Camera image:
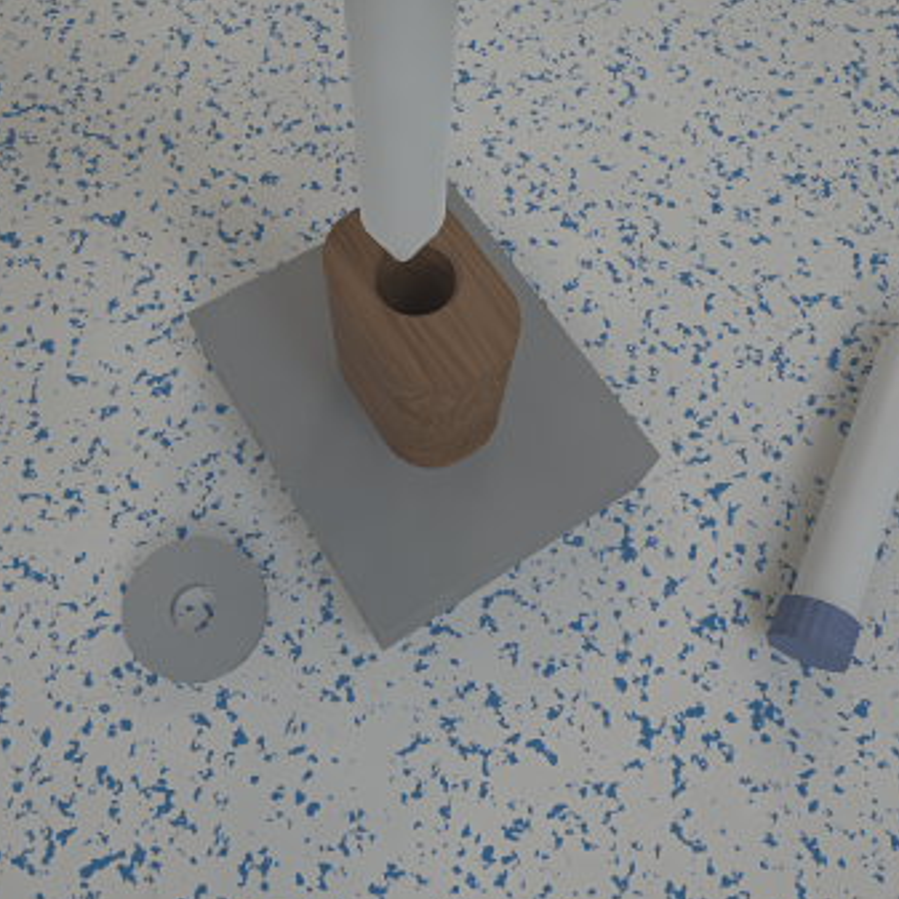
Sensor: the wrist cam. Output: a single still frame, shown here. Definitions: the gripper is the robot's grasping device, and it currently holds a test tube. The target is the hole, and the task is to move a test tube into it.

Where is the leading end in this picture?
[402, 252]
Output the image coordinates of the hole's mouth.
[415, 276]
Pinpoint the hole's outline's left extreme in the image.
[373, 275]
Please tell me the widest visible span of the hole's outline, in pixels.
83
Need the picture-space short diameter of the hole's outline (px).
72
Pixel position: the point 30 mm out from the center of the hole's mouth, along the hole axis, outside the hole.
[417, 186]
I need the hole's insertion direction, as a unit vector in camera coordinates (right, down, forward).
[-0.02, 0.39, 0.92]
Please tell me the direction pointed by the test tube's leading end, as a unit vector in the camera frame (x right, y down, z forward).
[-0.02, 0.41, 0.91]
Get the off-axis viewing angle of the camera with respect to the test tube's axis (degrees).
32.4
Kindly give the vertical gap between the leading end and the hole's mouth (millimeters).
9
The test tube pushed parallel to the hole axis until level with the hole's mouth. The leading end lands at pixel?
[402, 276]
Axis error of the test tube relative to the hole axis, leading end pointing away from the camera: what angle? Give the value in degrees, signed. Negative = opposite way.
-0.9
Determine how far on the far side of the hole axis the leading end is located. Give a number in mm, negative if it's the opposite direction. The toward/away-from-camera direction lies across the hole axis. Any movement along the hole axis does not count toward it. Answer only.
0
